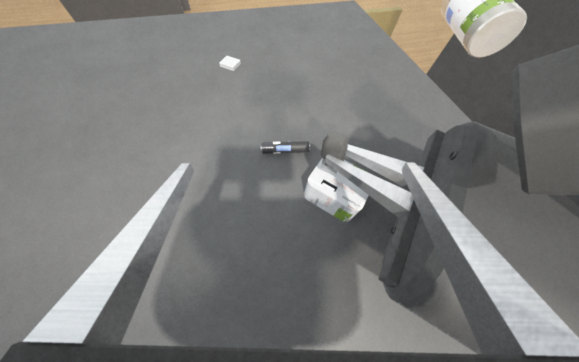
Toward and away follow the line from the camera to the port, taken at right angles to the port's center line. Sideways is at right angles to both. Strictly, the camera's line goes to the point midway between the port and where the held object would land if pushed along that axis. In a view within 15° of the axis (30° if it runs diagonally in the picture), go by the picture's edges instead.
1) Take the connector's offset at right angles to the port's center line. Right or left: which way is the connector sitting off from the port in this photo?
left
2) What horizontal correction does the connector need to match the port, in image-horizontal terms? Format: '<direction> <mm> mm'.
right 4 mm
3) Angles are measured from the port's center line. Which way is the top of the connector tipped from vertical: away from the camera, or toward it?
away
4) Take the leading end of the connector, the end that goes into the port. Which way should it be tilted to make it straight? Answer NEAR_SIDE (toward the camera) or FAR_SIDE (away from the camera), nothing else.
FAR_SIDE
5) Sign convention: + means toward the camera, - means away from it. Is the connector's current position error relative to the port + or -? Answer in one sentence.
The error is -.
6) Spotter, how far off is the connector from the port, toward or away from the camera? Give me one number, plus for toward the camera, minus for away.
-7 mm
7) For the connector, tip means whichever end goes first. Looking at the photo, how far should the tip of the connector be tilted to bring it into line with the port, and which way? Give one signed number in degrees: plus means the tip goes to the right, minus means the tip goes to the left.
-8°
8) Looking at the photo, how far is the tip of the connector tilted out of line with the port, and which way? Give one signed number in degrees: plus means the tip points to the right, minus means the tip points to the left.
8°
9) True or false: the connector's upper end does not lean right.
true
